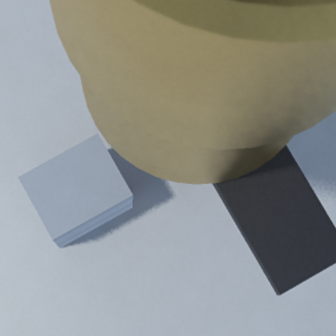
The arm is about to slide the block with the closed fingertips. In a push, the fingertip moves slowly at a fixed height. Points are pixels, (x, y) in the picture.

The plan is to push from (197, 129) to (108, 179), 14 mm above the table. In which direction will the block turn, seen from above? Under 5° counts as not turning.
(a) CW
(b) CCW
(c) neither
c
